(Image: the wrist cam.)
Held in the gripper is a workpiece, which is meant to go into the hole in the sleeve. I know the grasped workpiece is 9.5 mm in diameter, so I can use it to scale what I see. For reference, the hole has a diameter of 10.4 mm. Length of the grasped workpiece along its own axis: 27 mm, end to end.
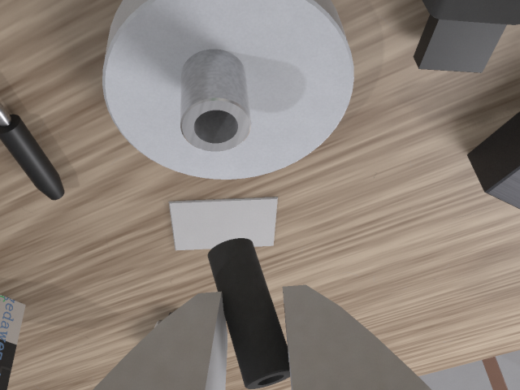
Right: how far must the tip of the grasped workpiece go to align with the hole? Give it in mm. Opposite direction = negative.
-1.6

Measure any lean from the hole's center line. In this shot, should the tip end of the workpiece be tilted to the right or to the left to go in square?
It should be tilted to the right.

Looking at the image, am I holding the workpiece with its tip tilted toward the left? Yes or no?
Yes

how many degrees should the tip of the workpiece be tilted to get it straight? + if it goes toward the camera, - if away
-11°

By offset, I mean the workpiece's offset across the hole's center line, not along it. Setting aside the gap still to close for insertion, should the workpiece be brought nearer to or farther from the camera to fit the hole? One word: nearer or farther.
nearer

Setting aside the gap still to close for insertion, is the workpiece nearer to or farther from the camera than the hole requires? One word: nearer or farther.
farther

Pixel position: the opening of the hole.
(216, 127)

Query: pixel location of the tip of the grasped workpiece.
(230, 250)

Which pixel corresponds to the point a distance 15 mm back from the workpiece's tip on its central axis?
(252, 319)

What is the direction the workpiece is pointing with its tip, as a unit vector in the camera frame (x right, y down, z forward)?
[-0.29, -0.83, 0.48]

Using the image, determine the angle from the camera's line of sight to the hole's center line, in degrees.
41

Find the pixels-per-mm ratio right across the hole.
4.2

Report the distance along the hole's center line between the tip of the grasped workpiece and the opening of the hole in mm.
33.2 mm

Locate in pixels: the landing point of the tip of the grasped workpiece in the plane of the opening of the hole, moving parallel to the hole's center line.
(223, 138)
